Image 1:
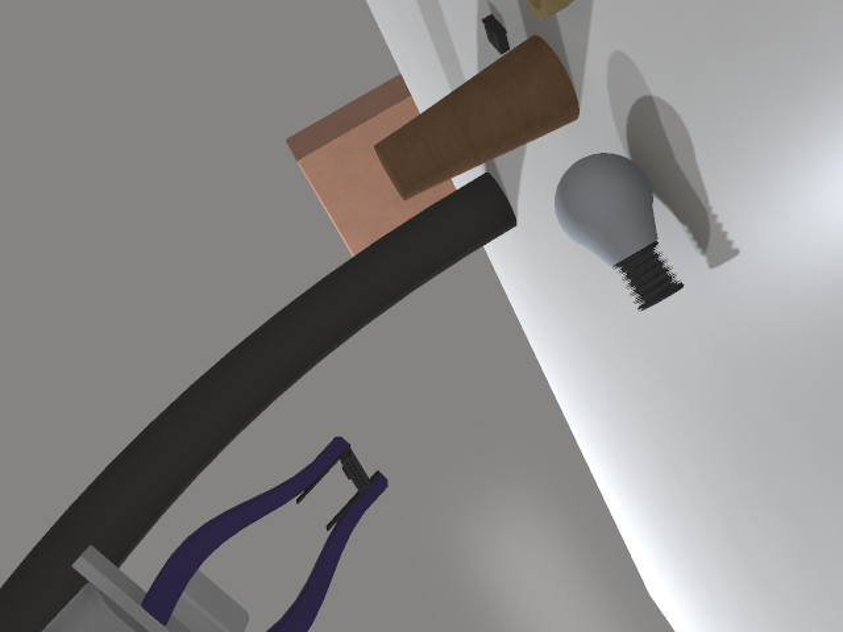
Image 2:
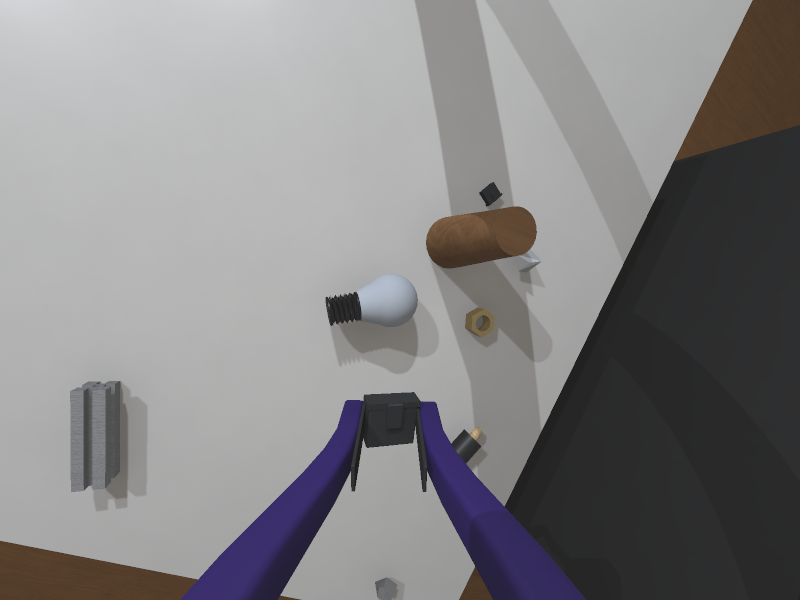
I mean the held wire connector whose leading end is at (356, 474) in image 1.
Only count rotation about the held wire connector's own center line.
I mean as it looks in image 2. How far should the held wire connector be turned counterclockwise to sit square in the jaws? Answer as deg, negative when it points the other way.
-16.0

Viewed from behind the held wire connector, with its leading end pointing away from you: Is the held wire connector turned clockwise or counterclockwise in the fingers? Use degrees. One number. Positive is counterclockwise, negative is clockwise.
+16.0

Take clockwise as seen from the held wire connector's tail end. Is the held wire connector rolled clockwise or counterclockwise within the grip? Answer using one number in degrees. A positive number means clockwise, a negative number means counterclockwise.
-16.0

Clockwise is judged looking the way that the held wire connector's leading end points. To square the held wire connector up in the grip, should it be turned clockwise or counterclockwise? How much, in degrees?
clockwise, 16.0 deg

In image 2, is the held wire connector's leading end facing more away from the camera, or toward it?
away
